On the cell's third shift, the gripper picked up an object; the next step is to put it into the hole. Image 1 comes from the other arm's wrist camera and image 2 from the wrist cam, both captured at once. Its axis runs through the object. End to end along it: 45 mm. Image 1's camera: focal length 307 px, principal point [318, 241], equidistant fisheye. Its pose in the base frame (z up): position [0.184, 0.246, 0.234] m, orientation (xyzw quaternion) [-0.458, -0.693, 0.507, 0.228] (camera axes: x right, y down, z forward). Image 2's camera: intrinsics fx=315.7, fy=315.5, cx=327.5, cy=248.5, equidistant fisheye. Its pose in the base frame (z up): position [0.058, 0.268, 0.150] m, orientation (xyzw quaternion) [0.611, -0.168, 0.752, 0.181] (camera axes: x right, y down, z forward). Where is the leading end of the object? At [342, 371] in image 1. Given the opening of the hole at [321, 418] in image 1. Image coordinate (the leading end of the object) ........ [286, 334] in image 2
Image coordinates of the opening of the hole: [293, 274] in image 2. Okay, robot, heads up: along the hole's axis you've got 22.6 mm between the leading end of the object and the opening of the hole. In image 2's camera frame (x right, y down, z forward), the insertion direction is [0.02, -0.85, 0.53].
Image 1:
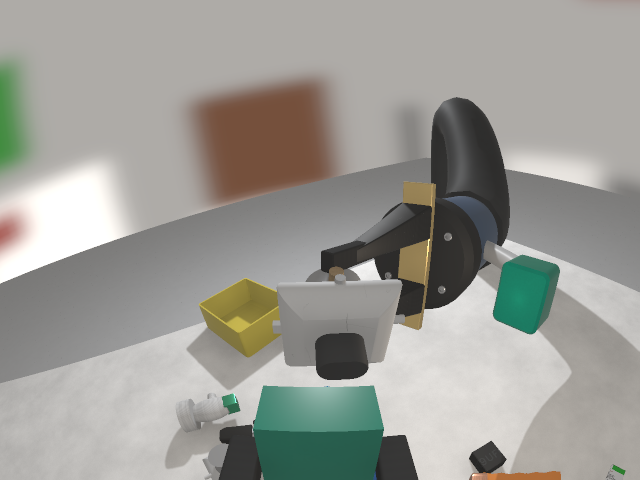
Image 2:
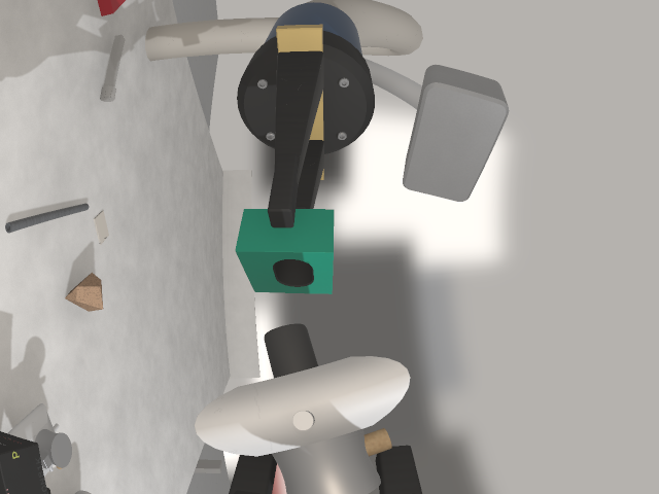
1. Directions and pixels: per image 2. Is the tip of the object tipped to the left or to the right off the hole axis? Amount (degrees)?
18° left
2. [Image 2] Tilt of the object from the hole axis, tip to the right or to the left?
left
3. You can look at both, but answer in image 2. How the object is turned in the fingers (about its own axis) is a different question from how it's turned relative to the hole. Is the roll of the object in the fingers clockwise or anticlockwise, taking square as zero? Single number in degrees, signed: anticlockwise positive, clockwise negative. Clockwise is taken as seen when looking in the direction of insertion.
0
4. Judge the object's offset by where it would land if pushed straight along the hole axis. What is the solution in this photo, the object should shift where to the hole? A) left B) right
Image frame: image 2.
B
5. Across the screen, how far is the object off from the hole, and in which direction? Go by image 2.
0.9 mm to the left
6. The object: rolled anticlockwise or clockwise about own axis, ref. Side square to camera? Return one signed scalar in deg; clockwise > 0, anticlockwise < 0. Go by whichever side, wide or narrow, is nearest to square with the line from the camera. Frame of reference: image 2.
-3
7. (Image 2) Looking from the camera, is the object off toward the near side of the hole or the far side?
Near side
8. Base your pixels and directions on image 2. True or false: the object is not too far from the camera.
True
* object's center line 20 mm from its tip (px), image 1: [337, 329]
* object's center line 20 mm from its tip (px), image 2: [306, 404]
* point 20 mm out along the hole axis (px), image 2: [289, 333]
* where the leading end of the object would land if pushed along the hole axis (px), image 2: [291, 262]
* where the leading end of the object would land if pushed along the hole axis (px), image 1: [348, 417]
